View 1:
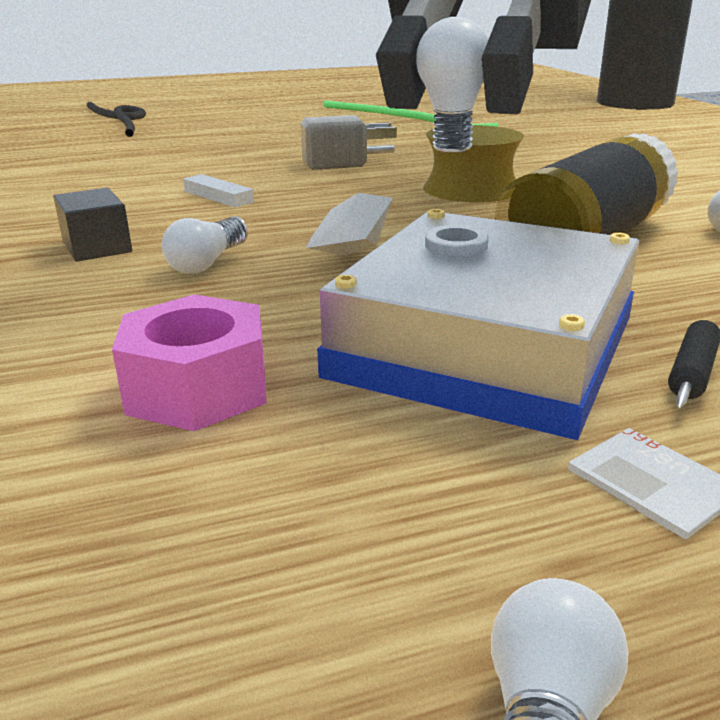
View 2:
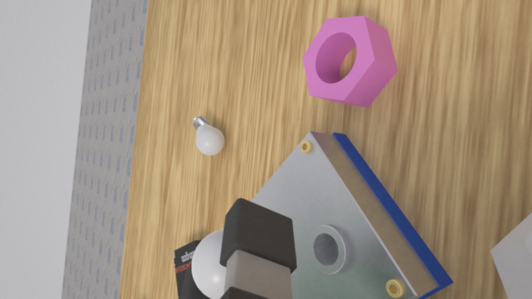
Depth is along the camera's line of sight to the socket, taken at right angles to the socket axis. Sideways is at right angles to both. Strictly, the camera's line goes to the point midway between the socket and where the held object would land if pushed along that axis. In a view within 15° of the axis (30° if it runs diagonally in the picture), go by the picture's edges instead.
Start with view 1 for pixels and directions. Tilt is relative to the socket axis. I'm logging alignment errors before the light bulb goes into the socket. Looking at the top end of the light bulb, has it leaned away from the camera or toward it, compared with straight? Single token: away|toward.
toward
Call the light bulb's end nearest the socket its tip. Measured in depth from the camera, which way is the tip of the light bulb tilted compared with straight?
Away from the camera
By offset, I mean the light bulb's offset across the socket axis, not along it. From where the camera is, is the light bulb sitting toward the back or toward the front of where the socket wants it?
back
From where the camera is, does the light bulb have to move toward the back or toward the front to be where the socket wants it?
front
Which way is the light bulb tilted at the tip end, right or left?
Right
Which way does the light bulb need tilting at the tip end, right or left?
Left
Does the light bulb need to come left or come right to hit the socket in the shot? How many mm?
Right, 2.6 mm
